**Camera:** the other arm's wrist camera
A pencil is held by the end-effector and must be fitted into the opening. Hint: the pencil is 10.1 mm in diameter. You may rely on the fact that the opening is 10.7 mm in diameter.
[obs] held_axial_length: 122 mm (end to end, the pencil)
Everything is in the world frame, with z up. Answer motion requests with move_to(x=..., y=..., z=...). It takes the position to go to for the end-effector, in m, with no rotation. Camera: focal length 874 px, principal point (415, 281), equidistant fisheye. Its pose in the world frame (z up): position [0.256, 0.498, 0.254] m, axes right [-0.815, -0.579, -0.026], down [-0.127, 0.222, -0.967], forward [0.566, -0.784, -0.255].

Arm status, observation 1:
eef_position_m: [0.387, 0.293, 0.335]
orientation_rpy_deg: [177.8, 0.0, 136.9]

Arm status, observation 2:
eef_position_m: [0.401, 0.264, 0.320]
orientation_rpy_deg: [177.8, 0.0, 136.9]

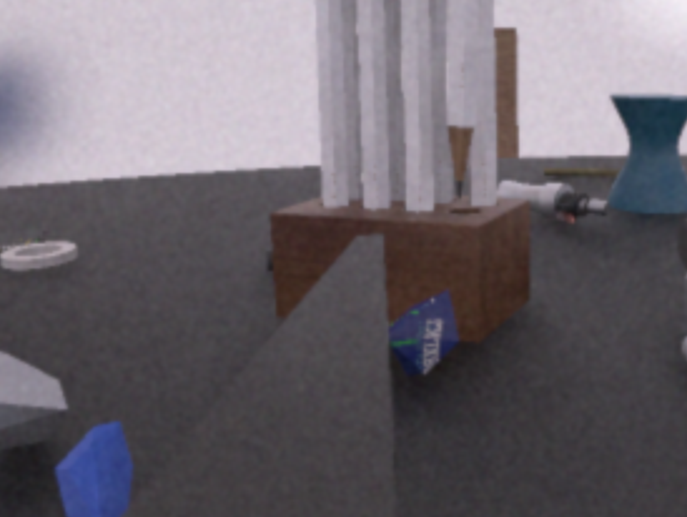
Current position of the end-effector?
[0.401, 0.264, 0.320]
